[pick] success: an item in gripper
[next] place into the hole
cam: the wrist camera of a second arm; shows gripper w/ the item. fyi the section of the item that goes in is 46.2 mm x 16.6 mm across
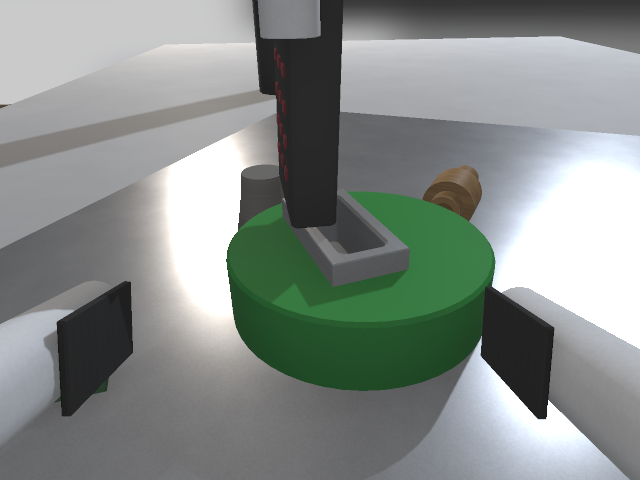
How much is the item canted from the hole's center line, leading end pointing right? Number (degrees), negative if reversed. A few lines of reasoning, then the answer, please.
Leading end at (305, 198)
50 mm back along its center line: (304, 70)
If it were straight, that would be at (300, 68)
The difference has a component of 4.6 px right
At about 2.86 px/mm, that's 4.6 / 2.86 = 1.6 mm
Its back end leans asin(1.6 / 50) = 2° that way, so its leading end points left
Answer: -2
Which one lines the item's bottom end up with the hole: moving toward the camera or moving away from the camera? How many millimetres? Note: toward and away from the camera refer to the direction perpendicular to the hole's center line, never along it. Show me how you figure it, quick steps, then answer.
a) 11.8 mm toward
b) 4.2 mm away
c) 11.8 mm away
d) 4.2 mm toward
Leading end at (305, 198), hole at (338, 220)
Gap along the axis ≈ 4.5 mm
Pushed straight in, it lands at (305, 208)
Its miss has a component of 13.0 px away from the camera
Scale that way ≈ 1.1 px/mm
Offset = 13.0 / 1.1 = 11.8 mm
Answer: a
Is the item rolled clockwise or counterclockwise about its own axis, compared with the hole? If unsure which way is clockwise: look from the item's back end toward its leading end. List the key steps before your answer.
Across its leading end, its midline runs from (286, 199) to (324, 196)
Matched to the hole, that would run from (287, 201) to (323, 195)
So it's rolled about 10° clockwise
Answer: clockwise
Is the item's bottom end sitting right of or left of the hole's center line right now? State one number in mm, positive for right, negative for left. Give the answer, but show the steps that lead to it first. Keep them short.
Leading end at (305, 198), hole at (338, 220)
Gap along the axis ≈ 4.5 mm
Pushed straight in, it lands at (305, 208)
Its miss has a component of 32.7 px left
Scale that way ≈ 2.53 px/mm
Offset = 32.7 / 2.53 = 12.9 mm
Answer: -12.9
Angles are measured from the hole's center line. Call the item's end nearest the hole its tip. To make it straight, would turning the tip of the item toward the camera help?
Yes
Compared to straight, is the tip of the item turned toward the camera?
No
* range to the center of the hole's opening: 18.1 cm
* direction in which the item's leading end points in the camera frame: [-0.01, 0.85, 0.53]
